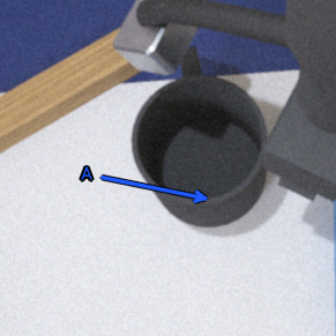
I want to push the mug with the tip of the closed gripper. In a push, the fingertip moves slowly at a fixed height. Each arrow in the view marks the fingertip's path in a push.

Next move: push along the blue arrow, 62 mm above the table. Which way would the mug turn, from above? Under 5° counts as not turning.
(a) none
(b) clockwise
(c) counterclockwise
c

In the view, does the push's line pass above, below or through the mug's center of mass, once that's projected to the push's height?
Below it

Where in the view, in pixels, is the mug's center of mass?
(204, 151)
